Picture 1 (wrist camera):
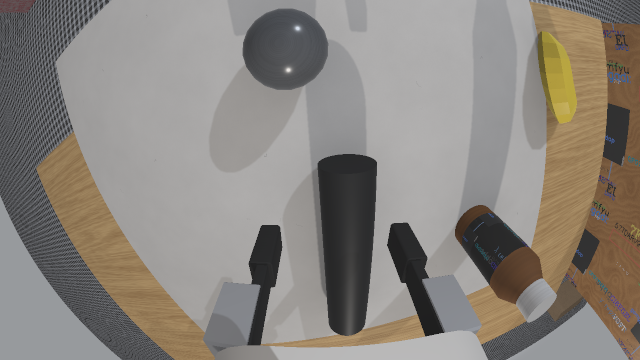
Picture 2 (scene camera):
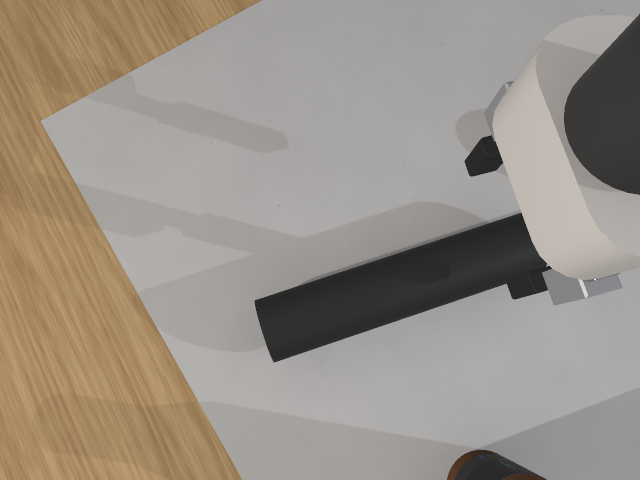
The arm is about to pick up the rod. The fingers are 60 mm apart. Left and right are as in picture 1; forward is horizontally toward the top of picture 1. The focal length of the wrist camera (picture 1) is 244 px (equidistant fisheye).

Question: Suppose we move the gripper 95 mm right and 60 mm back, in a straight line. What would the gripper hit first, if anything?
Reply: The bottle

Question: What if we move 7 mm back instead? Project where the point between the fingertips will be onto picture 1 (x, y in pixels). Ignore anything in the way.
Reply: (335, 247)

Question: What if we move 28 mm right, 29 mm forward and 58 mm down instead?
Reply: (369, 155)

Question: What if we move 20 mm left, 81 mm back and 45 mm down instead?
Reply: (306, 279)

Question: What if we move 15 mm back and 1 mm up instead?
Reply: (335, 258)

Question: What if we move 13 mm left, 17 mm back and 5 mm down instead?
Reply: (312, 254)

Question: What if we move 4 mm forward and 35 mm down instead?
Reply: (332, 201)

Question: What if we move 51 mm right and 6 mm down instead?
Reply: (418, 227)
